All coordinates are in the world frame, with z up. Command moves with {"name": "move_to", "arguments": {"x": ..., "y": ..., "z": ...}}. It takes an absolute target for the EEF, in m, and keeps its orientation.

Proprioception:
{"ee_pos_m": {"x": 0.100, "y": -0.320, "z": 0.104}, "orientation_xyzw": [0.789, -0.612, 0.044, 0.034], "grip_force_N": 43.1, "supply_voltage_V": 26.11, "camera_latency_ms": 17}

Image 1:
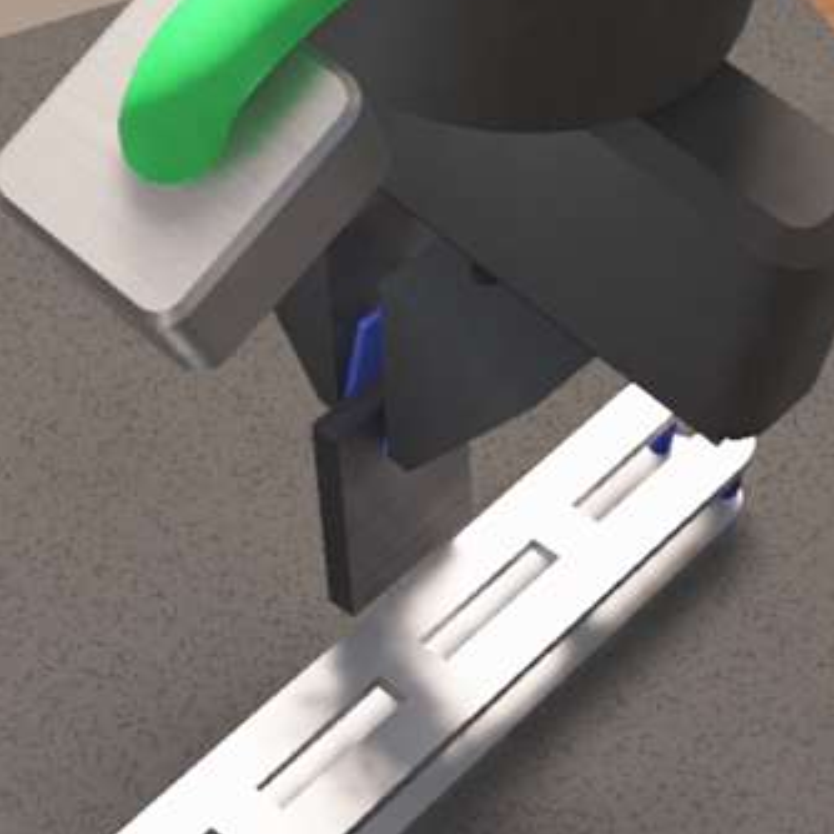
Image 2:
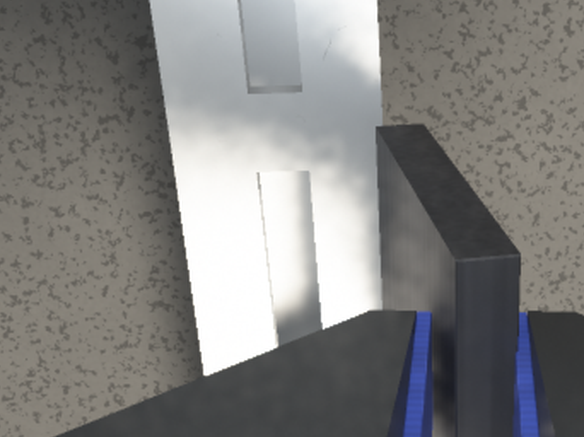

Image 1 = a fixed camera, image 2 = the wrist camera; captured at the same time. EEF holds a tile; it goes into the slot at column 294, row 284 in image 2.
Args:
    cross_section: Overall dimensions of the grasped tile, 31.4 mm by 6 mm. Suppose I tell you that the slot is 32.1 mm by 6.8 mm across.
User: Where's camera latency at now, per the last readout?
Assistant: 17 ms
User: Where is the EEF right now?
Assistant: {"x": 0.100, "y": -0.320, "z": 0.104}
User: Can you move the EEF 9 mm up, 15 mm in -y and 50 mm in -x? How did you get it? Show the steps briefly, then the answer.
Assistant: Now at {"x": 0.100, "y": -0.320, "z": 0.104}
Move by {"x": -0.050, "y": -0.015, "z": 0.009}
x: 0.100 - 0.050 = 0.050
y: -0.320 - 0.015 = -0.335
z: 0.104 + 0.009 = 0.113
So: {"name": "move_to", "arguments": {"x": 0.050, "y": -0.335, "z": 0.113}}
